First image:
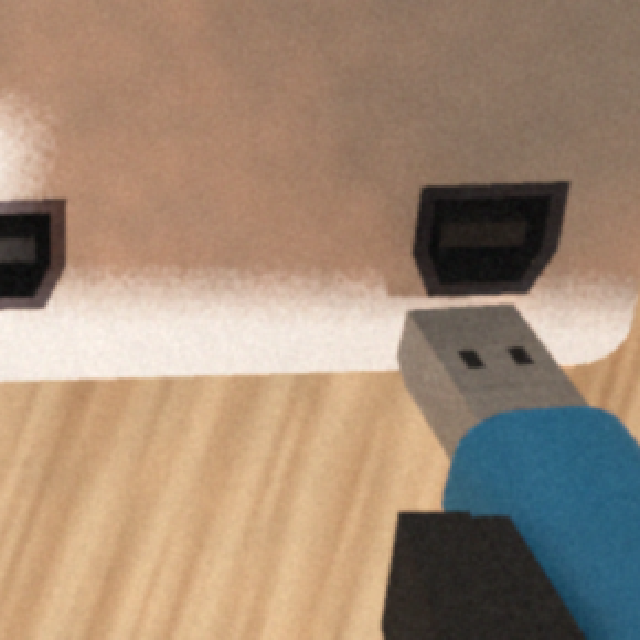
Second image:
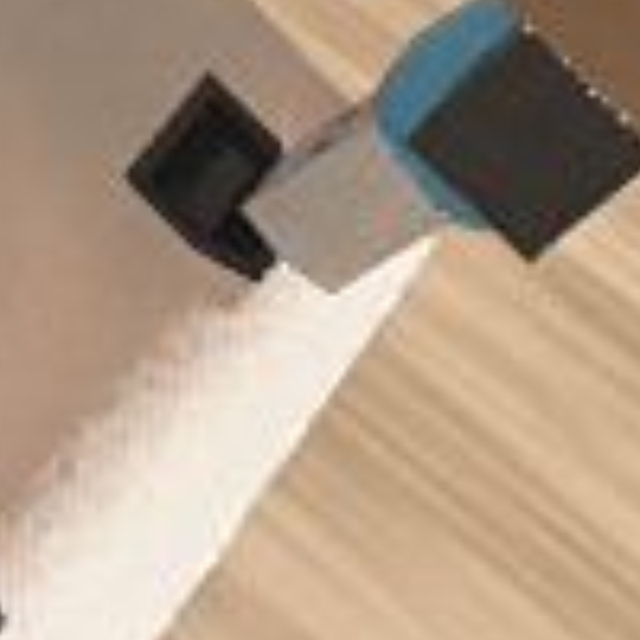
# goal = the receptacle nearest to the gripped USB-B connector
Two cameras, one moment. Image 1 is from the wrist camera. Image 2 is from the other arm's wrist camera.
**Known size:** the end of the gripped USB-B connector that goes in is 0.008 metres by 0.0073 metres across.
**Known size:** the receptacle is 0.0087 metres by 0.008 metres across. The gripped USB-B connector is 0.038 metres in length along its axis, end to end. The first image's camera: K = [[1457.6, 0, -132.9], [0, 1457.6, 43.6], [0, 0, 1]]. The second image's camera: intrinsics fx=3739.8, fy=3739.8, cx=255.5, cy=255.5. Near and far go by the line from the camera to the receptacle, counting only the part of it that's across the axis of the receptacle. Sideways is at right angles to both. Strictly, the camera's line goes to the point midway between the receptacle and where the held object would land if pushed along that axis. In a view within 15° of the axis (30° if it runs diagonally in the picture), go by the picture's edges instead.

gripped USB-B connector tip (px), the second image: x=306, y=224
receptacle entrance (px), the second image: x=226, y=184
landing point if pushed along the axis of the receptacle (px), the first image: x=415, y=280
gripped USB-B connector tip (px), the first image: x=448, y=342
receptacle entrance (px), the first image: x=486, y=240
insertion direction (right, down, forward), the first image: [0.02, -0.45, 0.89]
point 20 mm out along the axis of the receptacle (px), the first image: x=595, y=416
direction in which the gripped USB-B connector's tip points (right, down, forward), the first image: [-0.10, -0.49, 0.87]
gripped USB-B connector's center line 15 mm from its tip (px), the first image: x=551, y=497
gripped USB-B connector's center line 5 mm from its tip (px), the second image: x=366, y=187
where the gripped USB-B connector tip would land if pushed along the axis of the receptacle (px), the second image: x=229, y=276
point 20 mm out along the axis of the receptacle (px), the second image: x=430, y=41
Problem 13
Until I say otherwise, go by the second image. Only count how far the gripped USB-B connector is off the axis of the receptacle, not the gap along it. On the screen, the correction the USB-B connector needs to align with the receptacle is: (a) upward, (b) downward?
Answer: (a) upward
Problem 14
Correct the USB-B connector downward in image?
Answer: No
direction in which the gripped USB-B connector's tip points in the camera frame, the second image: [-0.66, 0.41, 0.63]
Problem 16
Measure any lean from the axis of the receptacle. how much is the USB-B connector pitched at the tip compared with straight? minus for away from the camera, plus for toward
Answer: +7.4°
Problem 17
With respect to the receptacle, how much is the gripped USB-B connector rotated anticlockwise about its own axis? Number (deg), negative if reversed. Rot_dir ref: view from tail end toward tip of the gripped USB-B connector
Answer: -3.3
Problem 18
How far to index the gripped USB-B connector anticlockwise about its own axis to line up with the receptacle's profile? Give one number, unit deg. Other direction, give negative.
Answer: +3.3
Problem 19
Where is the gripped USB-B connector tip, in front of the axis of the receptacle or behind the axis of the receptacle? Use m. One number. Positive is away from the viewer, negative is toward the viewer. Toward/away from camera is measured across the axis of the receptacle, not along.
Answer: -0.0040
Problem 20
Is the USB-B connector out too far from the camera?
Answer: No
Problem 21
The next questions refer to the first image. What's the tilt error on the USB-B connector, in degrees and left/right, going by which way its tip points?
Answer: 4.4° left
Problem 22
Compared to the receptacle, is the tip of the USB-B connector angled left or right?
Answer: Left.
